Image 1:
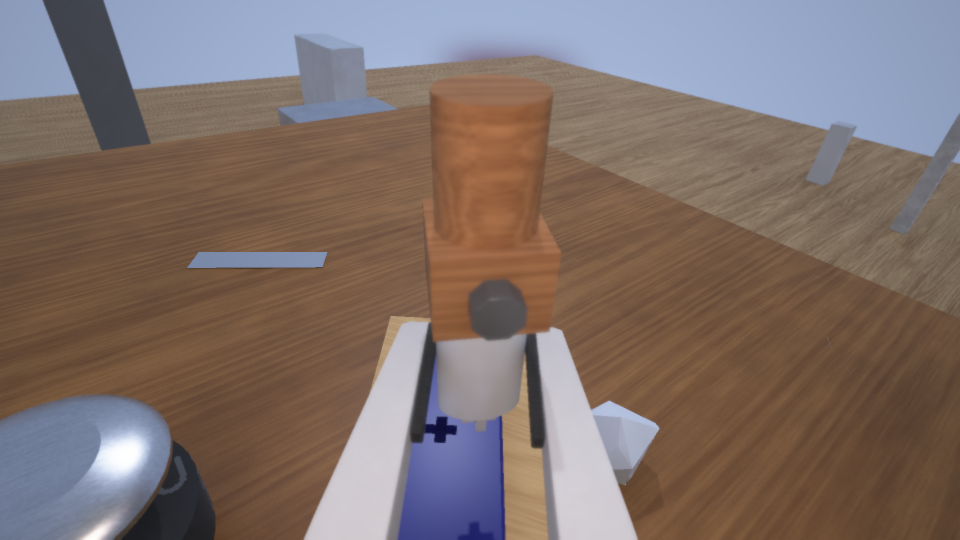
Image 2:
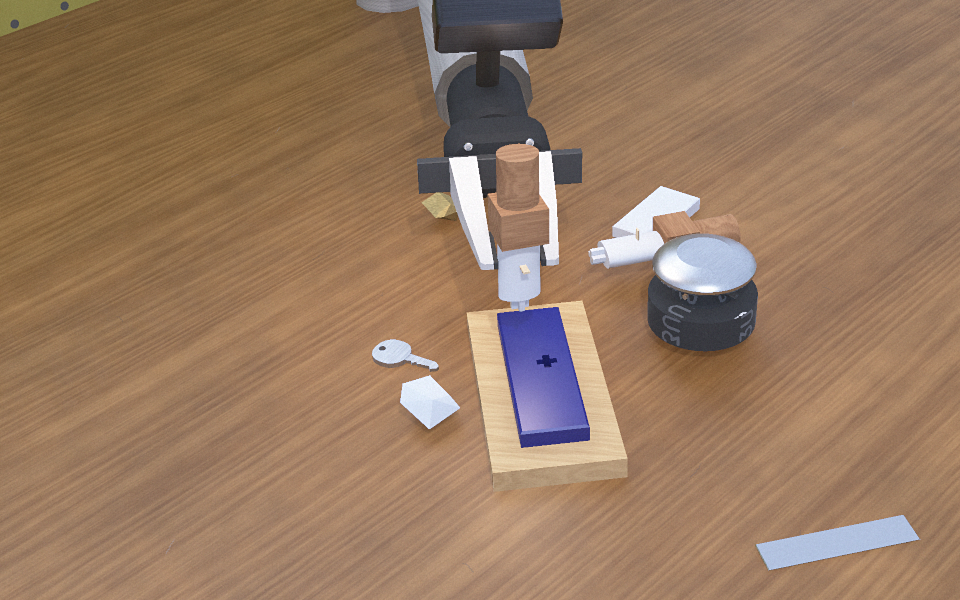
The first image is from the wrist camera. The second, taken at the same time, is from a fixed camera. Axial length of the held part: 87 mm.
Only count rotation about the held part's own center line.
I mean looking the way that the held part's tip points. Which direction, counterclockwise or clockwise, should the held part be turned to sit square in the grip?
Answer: Clockwise
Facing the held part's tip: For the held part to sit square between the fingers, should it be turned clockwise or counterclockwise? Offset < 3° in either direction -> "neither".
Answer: Counterclockwise
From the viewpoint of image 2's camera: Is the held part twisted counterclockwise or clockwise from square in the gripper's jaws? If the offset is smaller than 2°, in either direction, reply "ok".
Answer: Counterclockwise
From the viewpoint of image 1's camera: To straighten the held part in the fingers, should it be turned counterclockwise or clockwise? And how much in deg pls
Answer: 10.5° clockwise
